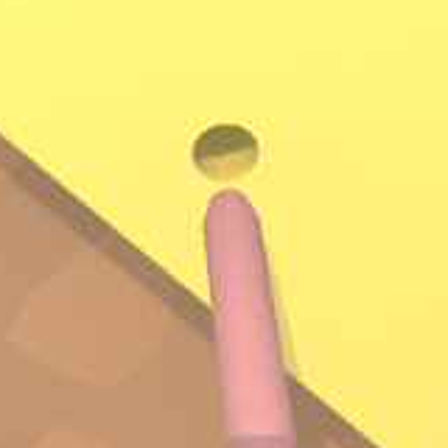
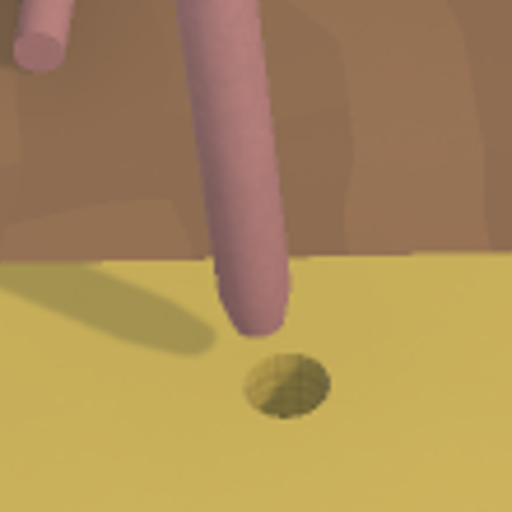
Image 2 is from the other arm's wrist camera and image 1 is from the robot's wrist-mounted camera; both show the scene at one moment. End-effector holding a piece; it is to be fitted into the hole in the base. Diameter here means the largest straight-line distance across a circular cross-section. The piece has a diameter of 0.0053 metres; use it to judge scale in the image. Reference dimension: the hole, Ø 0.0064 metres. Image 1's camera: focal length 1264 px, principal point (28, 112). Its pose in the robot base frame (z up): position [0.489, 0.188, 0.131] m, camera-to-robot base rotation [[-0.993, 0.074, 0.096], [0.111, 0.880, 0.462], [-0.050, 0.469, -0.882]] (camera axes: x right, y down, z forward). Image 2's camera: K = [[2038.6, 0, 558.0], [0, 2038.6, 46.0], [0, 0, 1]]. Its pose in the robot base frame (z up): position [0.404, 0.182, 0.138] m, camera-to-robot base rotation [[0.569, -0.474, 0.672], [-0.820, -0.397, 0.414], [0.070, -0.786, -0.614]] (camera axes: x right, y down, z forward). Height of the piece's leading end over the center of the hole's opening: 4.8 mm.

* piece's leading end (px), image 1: (228, 204)
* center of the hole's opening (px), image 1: (225, 153)
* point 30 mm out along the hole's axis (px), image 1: (259, 349)
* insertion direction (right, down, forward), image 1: [0.05, -0.47, 0.88]
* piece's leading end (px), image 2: (259, 321)
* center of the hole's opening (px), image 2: (286, 385)
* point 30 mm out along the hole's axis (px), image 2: (281, 70)
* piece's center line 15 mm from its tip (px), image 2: (237, 158)
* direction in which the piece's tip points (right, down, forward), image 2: [0.02, 0.83, 0.56]
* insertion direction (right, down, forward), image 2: [-0.07, 0.79, 0.61]
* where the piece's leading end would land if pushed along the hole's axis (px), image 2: (260, 365)
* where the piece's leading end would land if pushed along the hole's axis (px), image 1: (224, 178)
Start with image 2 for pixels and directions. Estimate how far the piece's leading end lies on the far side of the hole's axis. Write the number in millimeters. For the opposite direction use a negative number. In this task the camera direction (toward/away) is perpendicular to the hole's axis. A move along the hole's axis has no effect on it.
2.0
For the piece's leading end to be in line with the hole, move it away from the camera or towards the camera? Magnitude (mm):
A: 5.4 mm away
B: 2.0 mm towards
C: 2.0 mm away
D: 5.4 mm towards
B
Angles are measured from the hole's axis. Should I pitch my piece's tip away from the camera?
Yes.
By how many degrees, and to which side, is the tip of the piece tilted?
5° to the right
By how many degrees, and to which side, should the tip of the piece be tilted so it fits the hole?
5° to the left
